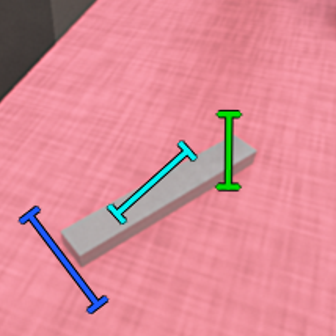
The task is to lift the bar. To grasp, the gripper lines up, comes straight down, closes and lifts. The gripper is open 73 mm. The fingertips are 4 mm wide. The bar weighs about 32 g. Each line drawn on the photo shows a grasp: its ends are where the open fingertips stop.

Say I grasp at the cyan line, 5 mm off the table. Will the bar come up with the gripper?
No.
